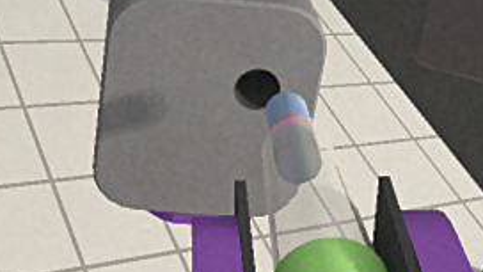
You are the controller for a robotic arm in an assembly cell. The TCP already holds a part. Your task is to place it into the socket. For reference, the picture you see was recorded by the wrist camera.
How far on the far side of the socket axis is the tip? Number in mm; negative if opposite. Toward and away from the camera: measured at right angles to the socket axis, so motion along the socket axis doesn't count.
-2
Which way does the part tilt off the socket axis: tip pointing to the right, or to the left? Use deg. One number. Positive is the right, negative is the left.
+1
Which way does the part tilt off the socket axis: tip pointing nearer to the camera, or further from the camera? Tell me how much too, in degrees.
further, 3 degrees
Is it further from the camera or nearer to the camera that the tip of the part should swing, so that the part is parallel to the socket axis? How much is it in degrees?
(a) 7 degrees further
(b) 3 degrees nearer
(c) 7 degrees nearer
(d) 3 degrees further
b
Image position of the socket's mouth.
[257, 89]
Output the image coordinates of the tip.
[285, 109]
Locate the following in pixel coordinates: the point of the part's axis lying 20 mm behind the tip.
[308, 202]
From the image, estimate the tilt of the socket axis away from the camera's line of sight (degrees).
31 degrees
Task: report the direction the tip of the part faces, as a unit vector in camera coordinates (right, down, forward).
[-0.02, -0.30, 0.95]
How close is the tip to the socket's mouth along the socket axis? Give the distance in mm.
9 mm
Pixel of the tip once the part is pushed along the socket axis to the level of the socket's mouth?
[276, 74]
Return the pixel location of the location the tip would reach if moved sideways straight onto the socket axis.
[265, 125]
